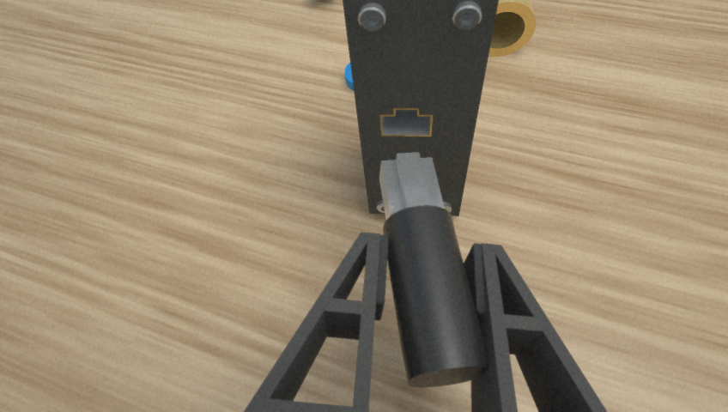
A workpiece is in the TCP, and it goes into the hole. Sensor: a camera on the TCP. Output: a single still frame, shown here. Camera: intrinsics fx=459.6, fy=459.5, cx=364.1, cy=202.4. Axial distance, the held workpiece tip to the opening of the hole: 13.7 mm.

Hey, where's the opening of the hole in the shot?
x=406, y=125

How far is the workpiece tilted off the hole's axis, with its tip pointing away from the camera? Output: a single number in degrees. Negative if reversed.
-1

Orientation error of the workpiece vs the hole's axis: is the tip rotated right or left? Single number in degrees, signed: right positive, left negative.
-11

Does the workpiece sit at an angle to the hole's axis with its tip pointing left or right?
Left

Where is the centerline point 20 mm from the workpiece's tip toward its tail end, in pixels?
x=420, y=243

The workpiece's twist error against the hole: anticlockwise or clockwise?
The twist error is clockwise.

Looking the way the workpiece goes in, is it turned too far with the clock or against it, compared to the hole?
With it

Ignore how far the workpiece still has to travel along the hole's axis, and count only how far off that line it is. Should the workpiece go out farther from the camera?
Yes

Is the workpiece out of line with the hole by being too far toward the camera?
Yes

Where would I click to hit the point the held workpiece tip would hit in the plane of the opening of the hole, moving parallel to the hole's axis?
x=406, y=123

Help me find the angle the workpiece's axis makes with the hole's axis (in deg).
11°
